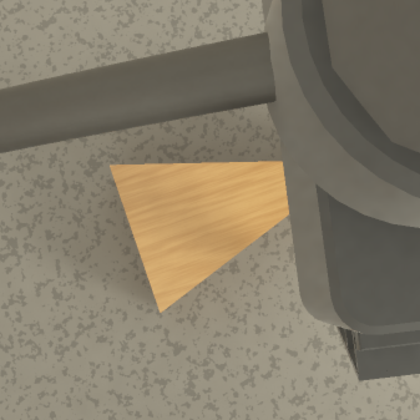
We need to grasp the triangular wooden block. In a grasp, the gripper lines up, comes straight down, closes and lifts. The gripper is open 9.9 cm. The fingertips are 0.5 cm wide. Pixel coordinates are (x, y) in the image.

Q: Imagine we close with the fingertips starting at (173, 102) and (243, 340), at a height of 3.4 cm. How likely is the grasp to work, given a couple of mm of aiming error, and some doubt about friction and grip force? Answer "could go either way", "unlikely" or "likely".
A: could go either way
